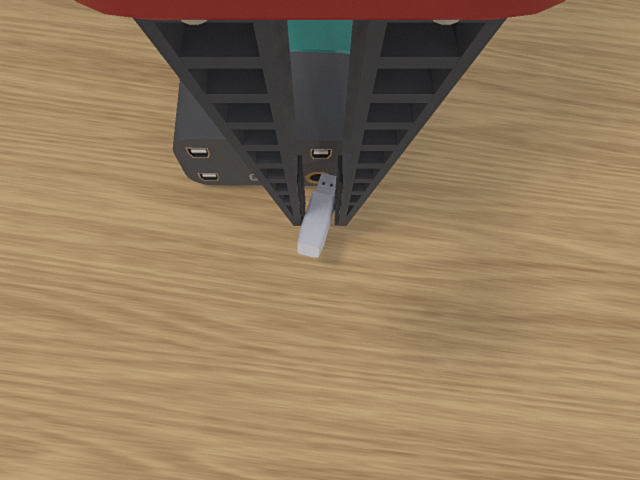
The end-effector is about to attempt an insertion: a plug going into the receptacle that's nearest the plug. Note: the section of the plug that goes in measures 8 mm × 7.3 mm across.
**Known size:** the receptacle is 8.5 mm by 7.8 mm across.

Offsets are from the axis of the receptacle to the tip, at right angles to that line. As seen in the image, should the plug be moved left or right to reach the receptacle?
Left

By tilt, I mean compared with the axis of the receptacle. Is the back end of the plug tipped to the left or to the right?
left

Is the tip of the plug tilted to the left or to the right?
The tip is tilted to the right.

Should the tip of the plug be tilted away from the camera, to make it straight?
No

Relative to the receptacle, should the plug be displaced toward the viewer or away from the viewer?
Toward the viewer
